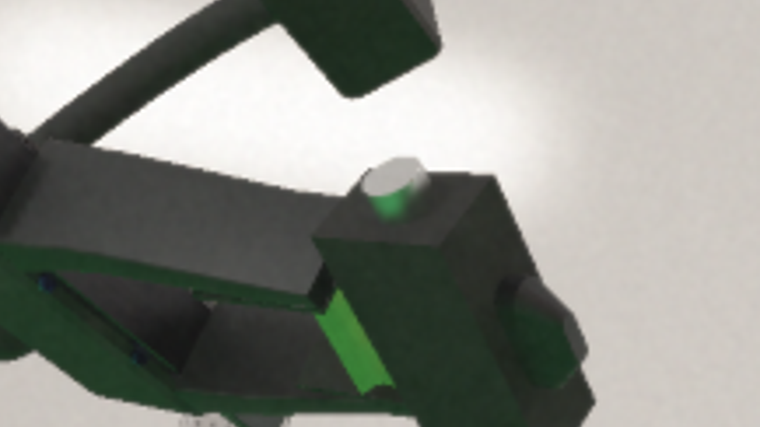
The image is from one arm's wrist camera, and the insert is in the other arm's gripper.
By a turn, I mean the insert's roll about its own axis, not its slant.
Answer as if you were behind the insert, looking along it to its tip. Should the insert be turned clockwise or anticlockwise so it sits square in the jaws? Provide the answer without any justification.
Clockwise
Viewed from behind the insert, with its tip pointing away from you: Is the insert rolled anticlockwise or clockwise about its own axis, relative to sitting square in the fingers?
Anticlockwise
